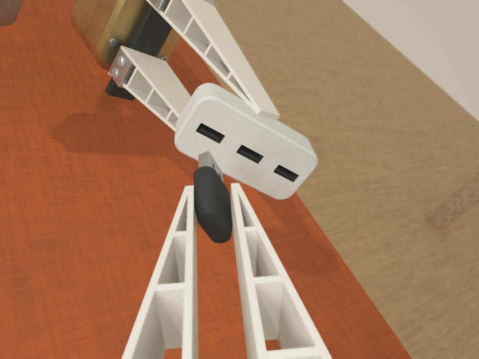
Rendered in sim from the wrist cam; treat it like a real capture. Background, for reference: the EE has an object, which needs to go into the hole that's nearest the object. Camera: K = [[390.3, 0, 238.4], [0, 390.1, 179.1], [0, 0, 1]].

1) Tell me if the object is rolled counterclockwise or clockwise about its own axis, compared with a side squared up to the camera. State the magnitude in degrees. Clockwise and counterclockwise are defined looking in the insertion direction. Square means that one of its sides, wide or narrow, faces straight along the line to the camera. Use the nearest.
counterclockwise, 24°
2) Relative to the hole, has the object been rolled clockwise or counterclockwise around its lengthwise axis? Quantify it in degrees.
clockwise, 32°
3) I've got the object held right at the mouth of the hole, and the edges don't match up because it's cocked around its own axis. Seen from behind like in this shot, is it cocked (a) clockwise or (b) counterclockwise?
a
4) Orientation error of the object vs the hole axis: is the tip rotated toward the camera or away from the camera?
toward
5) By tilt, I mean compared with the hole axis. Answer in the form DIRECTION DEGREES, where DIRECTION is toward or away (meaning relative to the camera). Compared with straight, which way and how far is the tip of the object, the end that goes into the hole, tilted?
toward 6
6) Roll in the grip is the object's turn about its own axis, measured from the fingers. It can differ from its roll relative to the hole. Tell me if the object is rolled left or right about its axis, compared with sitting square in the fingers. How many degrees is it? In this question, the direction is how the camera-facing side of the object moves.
left, 25°
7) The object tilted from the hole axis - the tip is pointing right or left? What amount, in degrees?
0°
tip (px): (210, 163)
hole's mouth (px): (210, 133)
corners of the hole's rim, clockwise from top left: (201, 122), (225, 135), (219, 143), (195, 131)
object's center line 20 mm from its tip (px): (212, 198)
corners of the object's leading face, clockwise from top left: (197, 154), (208, 150), (222, 172), (212, 176)
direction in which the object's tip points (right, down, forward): [-0.10, -0.64, 0.77]
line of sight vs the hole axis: 27°
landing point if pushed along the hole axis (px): (208, 135)
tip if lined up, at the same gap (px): (212, 161)
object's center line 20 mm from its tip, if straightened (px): (212, 194)
